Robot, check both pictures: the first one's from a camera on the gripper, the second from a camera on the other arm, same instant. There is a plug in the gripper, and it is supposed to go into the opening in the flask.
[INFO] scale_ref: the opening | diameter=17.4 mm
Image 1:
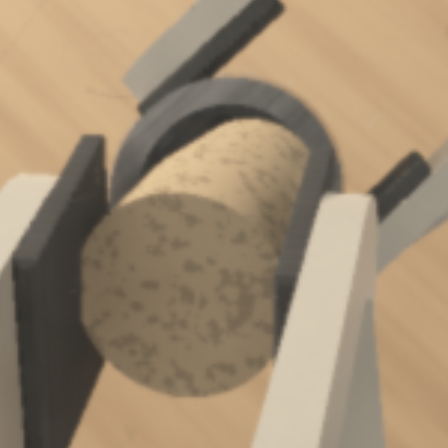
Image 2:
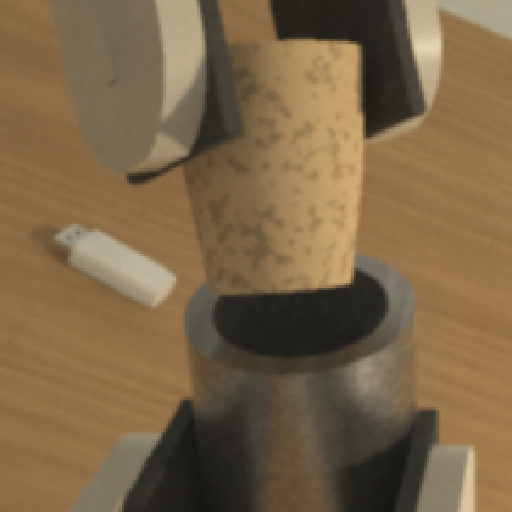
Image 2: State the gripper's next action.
Tilt the plug's tail end 28° toward the viewer, pivoting on its leading end. Move the plug 1.8 mm to the right and 2.0 mm away from the viewer. Then guide it straight in.
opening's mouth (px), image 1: (227, 193)
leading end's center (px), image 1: (254, 185)
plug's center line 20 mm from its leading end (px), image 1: (192, 280)
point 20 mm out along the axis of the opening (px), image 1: (226, 193)
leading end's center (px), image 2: (281, 286)
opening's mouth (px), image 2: (301, 306)
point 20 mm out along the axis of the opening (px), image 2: (289, 124)
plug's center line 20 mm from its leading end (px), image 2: (270, 81)
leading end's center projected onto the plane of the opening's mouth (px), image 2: (283, 319)
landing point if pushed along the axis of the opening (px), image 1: (254, 185)
